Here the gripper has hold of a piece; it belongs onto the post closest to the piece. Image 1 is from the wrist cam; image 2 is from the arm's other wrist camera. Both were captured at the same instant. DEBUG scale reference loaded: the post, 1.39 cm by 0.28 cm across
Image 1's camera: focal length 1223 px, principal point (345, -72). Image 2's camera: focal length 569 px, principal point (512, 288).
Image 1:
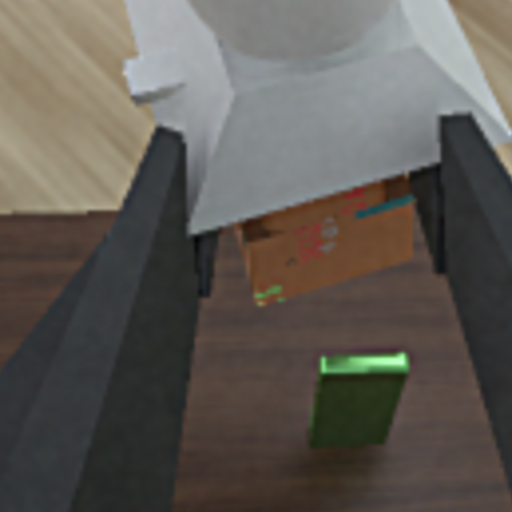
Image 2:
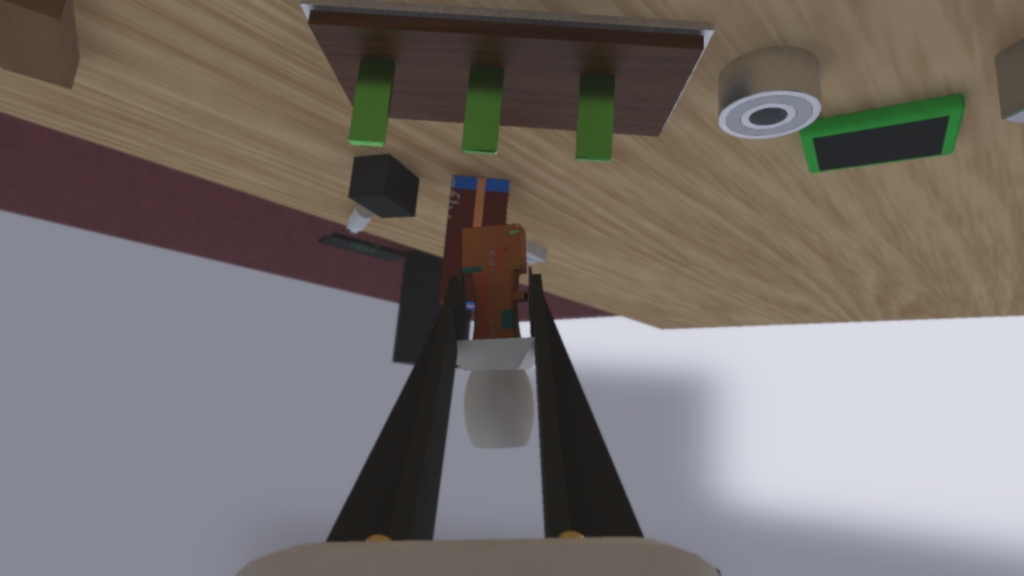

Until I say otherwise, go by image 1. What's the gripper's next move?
Tilt the piece's back end 7 deg right, pivoting on its leading end. Turn it 13 deg clockwise, as seen from its back end. Shift the piece 9.3 mm right and 3.3 mm towards the camera. Then guide it straight on.

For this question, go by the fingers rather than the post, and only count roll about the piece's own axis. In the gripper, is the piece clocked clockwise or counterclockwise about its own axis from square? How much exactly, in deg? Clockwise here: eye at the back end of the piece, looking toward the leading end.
counterclockwise, 13 deg
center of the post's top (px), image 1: (365, 361)
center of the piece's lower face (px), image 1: (324, 247)
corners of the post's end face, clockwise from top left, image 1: (325, 359), (403, 356), (404, 364), (326, 367)
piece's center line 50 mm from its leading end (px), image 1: (303, 25)
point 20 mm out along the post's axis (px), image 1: (377, 309)
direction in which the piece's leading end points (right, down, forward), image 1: [0.03, 0.69, 0.72]
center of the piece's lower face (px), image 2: (494, 229)
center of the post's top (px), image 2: (479, 152)
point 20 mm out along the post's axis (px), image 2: (474, 200)
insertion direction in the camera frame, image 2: [0.08, -0.97, 0.21]
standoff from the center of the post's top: 29.1 mm
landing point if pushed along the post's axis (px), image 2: (500, 160)
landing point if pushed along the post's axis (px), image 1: (312, 329)

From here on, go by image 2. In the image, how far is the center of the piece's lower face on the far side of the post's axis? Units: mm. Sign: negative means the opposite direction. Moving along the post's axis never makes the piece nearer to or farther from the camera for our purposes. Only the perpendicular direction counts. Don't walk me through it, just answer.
4.8

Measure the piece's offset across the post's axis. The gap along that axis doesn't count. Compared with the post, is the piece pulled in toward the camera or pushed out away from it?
Pushed out

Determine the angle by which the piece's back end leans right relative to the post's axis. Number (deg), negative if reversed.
7

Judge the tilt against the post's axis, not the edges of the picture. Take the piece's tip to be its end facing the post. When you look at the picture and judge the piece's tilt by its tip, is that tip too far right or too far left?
The tip is too far left.
